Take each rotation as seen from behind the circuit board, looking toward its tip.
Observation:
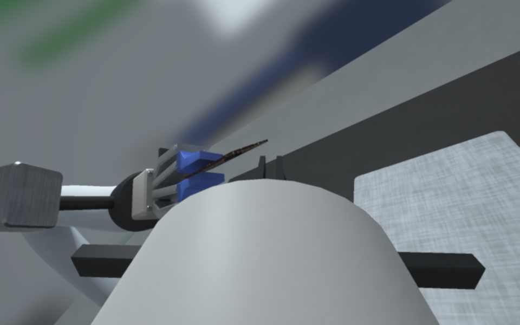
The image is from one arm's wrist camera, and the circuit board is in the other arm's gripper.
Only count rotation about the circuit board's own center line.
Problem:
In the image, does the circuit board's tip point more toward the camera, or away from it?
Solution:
toward
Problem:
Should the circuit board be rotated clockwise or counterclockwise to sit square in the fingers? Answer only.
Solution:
counterclockwise
